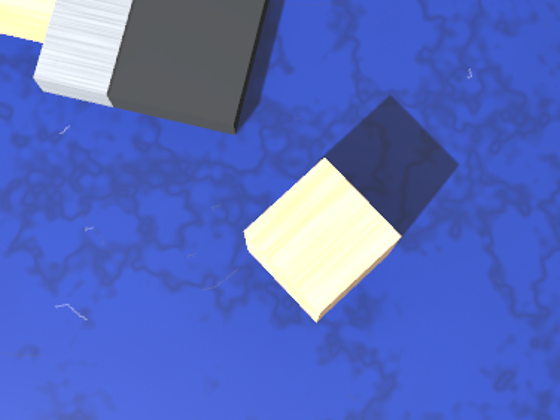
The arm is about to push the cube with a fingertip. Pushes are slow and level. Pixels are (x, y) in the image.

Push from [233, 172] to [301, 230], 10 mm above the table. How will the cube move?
It slides along with almost no turn.
